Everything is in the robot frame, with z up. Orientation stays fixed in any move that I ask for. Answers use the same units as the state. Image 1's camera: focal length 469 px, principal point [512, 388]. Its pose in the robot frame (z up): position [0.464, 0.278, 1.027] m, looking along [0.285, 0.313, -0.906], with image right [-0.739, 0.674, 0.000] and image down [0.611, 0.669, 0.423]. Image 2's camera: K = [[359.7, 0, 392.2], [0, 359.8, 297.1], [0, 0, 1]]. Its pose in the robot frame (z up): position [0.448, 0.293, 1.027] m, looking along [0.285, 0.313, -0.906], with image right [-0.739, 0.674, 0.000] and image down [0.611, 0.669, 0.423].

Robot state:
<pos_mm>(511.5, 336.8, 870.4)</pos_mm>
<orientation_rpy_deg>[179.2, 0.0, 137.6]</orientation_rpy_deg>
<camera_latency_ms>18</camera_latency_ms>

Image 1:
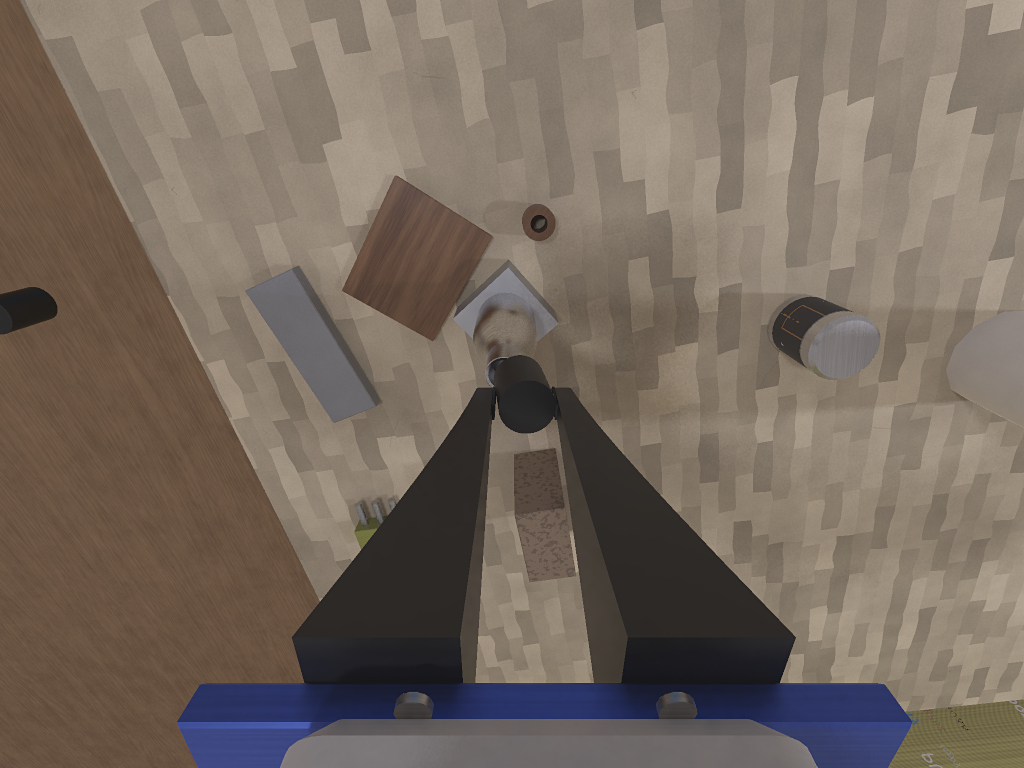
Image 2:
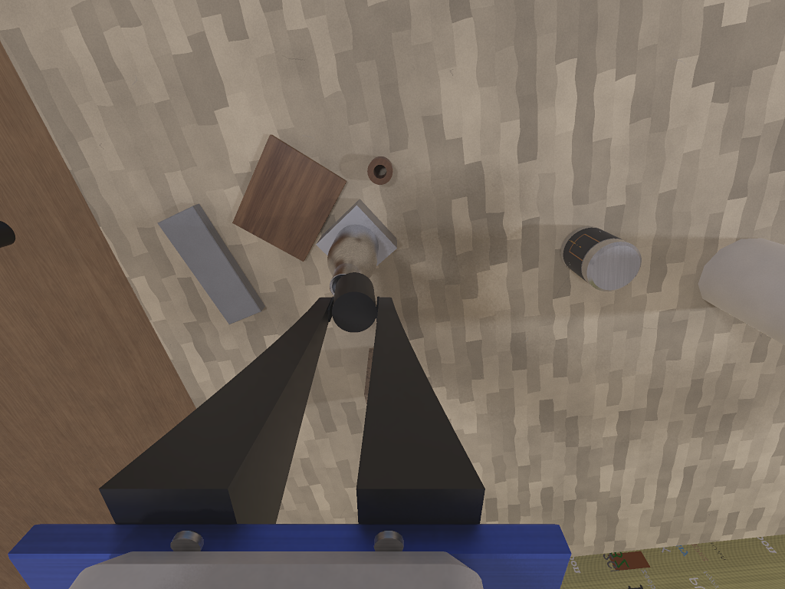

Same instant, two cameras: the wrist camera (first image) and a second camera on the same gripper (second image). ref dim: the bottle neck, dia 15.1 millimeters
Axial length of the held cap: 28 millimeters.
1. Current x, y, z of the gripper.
(511.5, 336.8, 870.4)
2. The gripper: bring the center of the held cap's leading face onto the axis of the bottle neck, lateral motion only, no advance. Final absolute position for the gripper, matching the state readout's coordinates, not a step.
(515.8, 332.7, 870.4)
